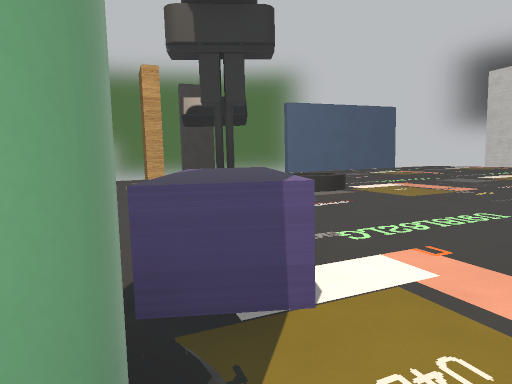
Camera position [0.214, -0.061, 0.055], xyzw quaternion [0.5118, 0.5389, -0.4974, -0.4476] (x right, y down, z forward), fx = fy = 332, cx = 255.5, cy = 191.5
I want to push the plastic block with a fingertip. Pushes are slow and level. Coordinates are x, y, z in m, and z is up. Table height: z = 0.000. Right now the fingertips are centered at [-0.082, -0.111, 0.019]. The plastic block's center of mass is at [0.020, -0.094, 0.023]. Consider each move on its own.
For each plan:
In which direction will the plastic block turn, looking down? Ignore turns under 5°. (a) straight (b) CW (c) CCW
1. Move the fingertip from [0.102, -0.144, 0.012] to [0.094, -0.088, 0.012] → c
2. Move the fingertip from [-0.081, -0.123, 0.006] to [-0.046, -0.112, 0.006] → a
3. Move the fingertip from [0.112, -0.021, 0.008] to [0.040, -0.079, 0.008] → b
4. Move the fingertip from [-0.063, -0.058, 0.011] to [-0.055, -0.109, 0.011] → c
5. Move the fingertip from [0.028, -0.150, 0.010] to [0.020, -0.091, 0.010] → a
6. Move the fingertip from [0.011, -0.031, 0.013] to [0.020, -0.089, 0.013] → a
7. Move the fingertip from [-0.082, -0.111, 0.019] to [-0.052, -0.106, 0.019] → a
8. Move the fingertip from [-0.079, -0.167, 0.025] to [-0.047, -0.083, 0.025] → b
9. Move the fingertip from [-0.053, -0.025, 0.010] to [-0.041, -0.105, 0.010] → c
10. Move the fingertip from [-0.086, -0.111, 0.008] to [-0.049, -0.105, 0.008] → a
